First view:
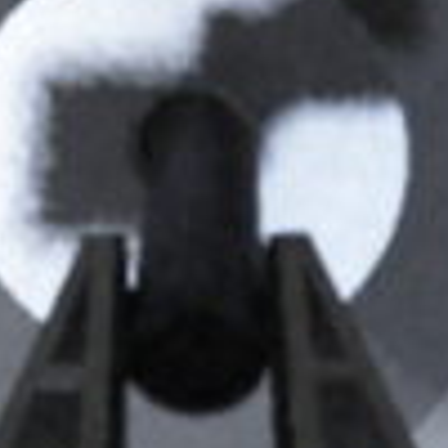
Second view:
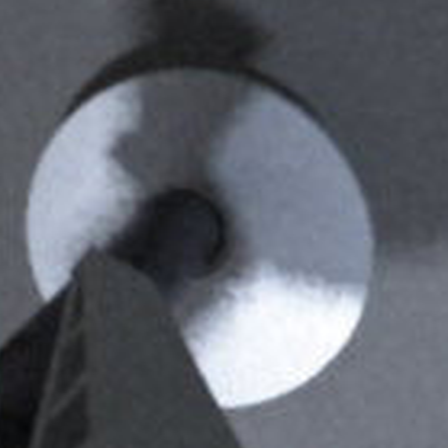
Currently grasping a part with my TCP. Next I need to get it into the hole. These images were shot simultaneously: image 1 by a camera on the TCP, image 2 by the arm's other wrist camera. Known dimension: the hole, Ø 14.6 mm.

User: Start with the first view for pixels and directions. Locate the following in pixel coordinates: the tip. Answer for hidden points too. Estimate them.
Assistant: [205, 149]

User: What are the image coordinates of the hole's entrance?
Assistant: [191, 145]

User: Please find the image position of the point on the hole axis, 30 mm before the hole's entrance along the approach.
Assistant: [192, 228]

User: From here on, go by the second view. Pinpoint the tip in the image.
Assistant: [179, 228]

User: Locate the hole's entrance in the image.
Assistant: [182, 232]

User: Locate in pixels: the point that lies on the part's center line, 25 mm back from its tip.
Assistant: [129, 288]

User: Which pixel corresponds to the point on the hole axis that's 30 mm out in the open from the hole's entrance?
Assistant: [119, 294]

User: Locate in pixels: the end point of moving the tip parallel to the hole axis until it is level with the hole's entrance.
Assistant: [185, 222]

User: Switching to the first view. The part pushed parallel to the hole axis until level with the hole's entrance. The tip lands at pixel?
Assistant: [205, 141]

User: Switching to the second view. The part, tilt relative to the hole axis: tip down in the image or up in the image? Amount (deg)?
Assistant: 3° up

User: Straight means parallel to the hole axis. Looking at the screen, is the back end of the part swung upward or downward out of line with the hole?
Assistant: downward

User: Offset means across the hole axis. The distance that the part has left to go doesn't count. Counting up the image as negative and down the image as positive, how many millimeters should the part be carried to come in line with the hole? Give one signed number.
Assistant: +2 mm

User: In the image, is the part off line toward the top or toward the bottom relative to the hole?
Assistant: Toward the top
